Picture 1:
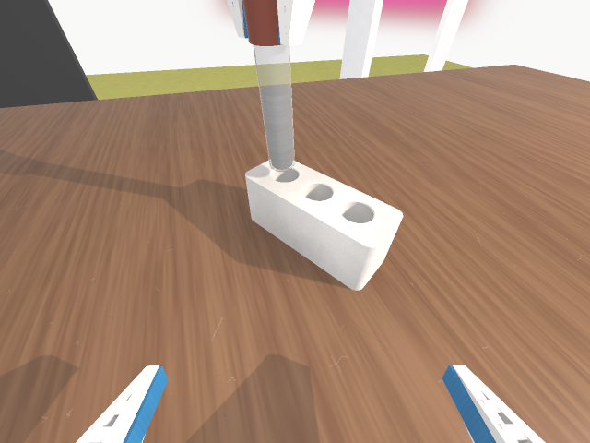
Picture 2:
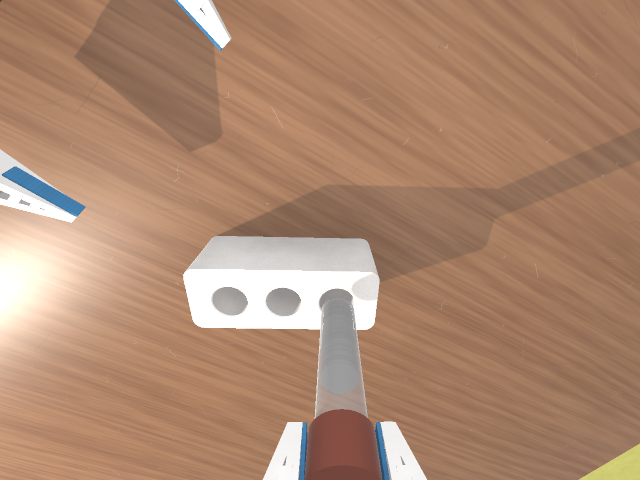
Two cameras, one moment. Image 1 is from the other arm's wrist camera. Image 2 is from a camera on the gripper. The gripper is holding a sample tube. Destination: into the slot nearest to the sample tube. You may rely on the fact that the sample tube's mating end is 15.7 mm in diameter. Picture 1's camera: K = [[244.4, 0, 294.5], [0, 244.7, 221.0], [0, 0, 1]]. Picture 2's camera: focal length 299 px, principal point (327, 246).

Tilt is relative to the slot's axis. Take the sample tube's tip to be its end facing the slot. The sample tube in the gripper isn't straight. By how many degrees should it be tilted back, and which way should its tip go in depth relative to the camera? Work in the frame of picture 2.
7°, tip toward the camera
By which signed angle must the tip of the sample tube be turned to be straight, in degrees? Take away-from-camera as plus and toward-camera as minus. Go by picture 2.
-7°
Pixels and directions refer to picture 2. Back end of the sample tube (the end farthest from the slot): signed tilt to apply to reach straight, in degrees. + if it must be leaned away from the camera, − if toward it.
7°
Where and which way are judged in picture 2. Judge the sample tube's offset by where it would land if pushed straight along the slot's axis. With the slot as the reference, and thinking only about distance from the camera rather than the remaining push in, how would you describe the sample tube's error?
Closer to the camera than the target
